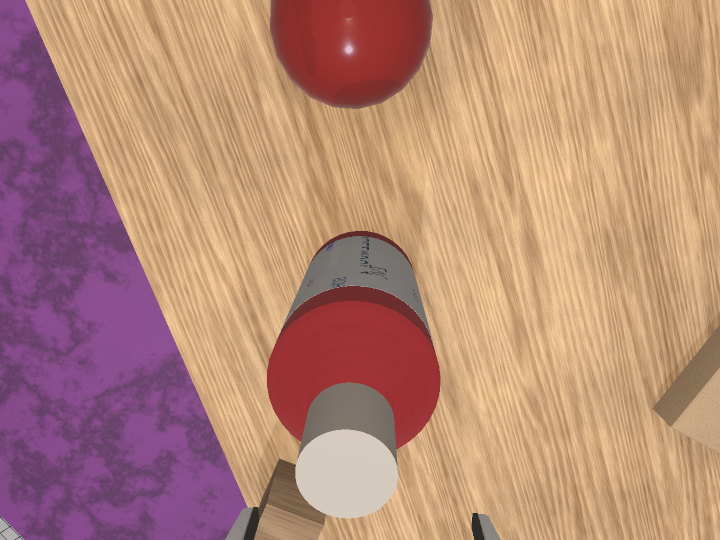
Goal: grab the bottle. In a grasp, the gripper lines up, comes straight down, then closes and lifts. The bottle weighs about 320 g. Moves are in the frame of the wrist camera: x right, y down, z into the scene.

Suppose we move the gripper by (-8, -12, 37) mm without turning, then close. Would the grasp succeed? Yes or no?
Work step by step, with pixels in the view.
Open fingertips: (255, 422) and (420, 426)
Their height above the table: 156 mm
Way in: clear.
The fingers overlap it by 21 mm from their tips.
Width at the pads: 27 mm
Once gripped, the pads press on it head-on.
Weight: about 320 g
Center of mass: (357, 330), 3 mm horizontally from the middle of where it's gripped
The pads can hold that.
Answer: Yes

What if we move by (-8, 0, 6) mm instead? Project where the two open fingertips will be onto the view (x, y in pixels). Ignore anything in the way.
(231, 502) and (433, 508)
